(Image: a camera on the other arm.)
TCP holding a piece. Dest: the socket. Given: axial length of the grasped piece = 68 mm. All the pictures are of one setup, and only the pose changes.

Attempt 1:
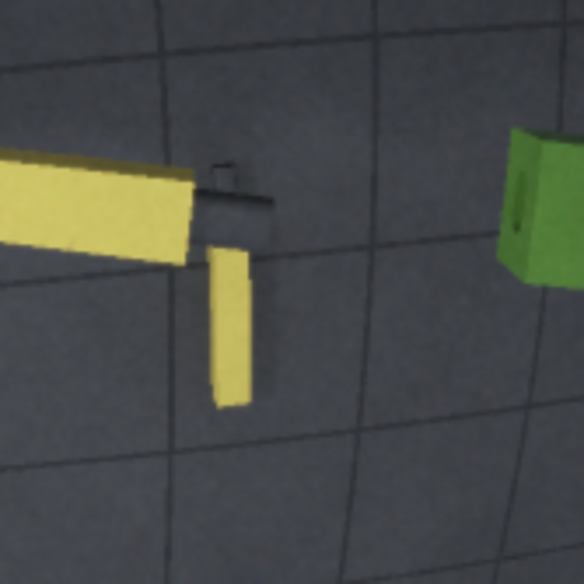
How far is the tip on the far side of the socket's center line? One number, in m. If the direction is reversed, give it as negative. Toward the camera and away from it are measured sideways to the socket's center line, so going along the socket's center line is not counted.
-0.0042

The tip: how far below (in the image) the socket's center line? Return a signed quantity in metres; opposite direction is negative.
0.0055
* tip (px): [270, 226]
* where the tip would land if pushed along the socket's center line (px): [525, 251]

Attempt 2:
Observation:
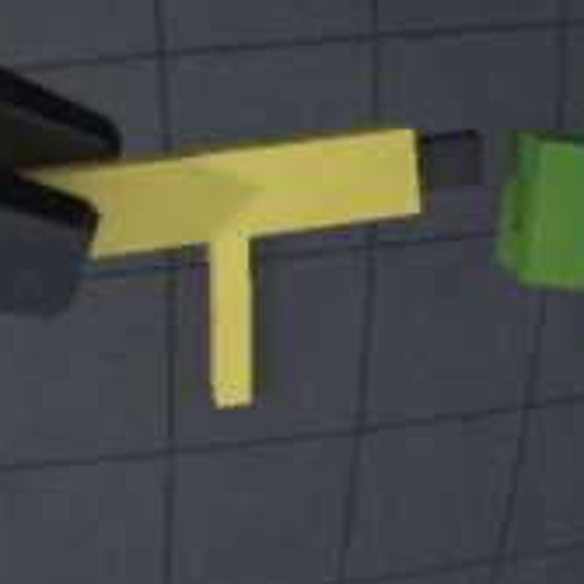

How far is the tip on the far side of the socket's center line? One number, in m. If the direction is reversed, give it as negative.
-0.0021

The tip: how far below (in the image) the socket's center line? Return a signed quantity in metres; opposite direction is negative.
-0.0047
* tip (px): [478, 157]
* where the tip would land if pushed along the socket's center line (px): [527, 162]

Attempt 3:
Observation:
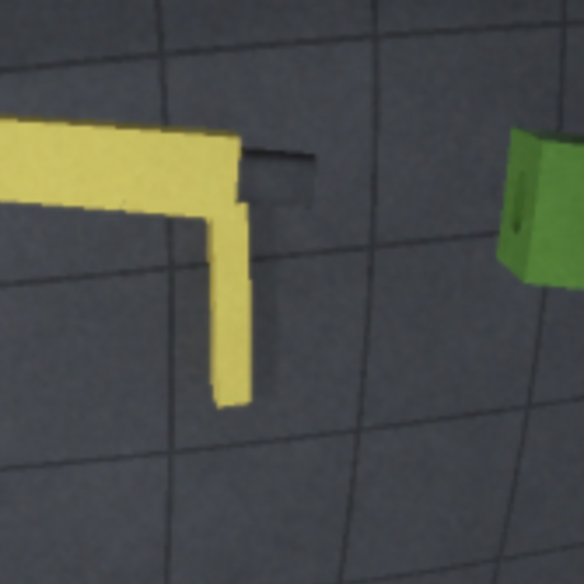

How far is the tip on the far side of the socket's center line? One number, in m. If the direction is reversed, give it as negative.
0.0000

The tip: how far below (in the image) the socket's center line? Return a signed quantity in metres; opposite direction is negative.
0.0000
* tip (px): [313, 181]
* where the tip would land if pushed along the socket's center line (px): [519, 202]

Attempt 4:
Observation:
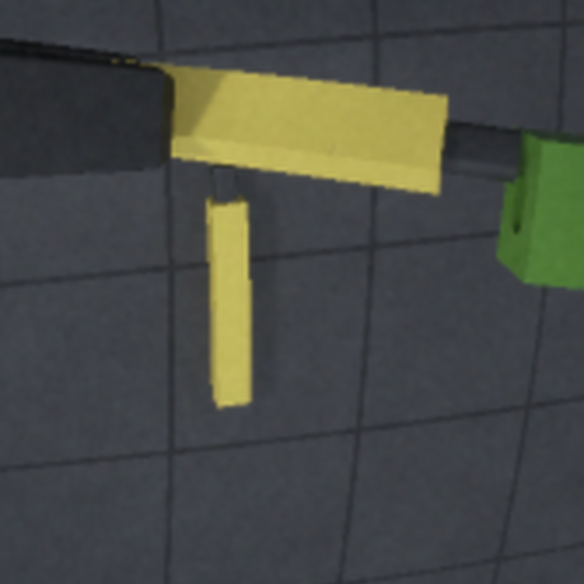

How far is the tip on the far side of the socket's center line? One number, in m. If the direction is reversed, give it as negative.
-0.0010

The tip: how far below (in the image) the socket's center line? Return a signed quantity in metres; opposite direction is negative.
-0.0052
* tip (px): [518, 156]
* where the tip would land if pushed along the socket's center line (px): [525, 157]

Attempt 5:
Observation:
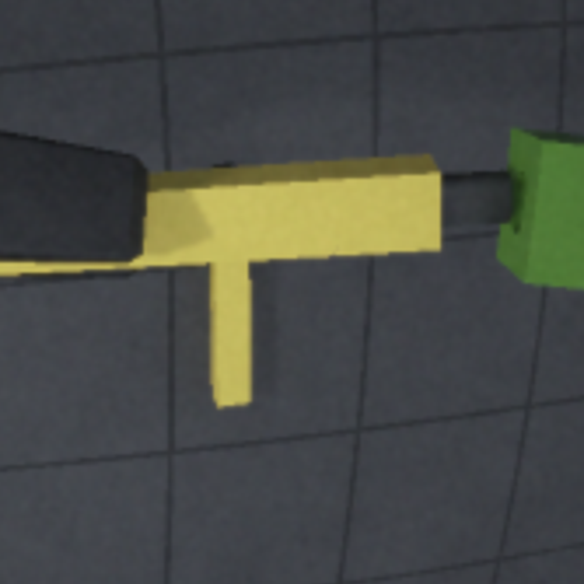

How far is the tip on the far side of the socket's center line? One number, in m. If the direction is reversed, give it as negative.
0.0024

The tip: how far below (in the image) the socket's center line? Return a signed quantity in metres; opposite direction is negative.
-0.0005
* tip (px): [508, 196]
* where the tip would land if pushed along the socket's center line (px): [513, 197]

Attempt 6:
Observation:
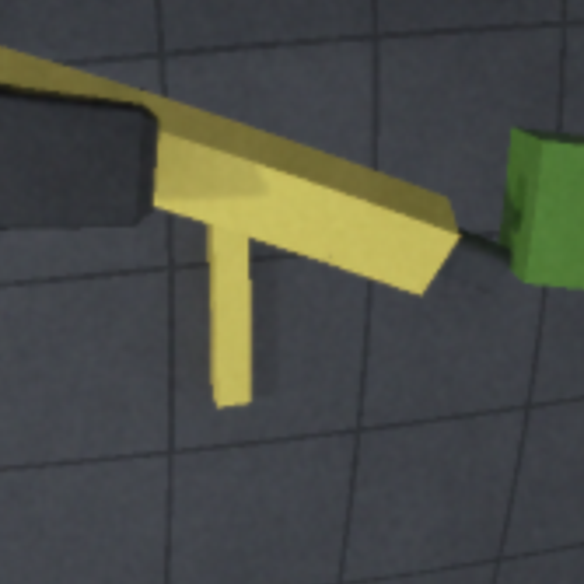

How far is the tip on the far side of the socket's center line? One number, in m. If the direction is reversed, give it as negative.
0.0020

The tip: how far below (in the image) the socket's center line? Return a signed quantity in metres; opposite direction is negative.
0.0081
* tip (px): [498, 270]
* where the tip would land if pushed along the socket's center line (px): [508, 271]

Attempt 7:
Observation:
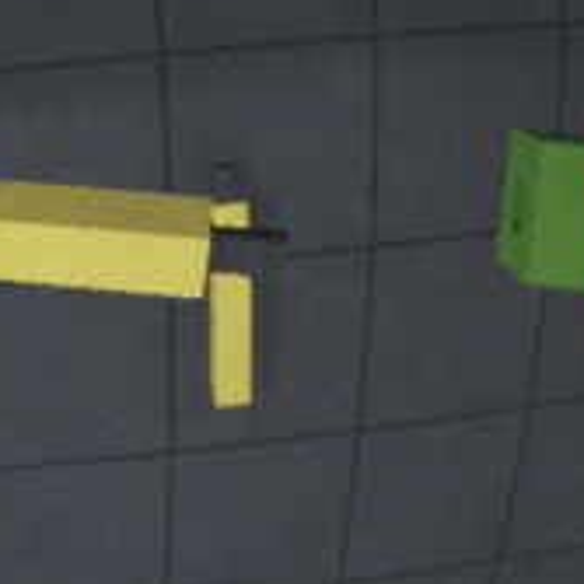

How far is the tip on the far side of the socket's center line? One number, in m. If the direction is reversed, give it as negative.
0.0008

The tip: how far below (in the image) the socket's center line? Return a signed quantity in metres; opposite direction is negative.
0.0088
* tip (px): [284, 255]
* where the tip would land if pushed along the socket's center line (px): [510, 277]

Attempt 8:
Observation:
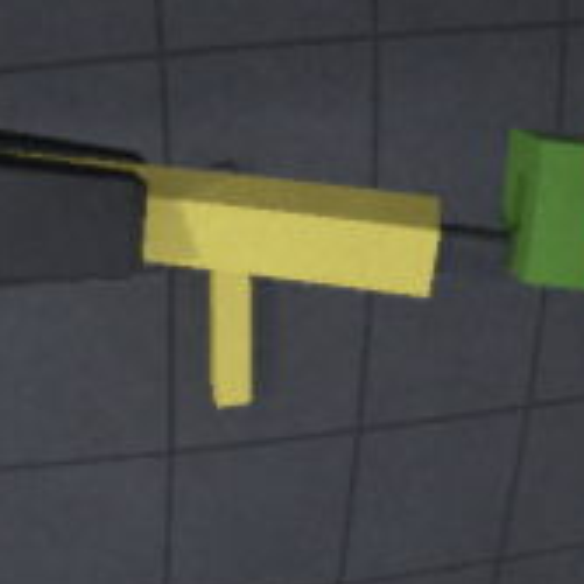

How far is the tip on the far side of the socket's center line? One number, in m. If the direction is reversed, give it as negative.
0.0016

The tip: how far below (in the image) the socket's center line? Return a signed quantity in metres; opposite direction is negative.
0.0064
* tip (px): [507, 256]
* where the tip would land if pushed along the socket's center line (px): [510, 257]
